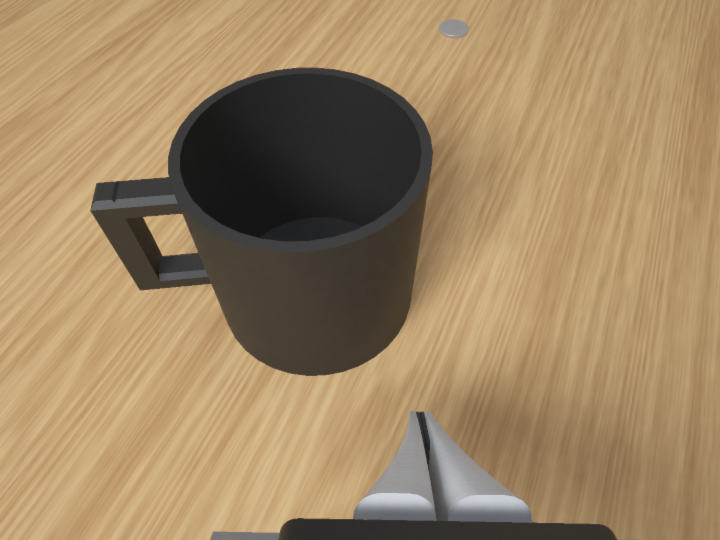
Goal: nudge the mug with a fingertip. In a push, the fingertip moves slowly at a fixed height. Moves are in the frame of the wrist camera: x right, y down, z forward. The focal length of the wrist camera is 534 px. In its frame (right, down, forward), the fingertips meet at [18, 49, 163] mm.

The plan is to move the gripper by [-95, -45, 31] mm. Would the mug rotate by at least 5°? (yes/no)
no
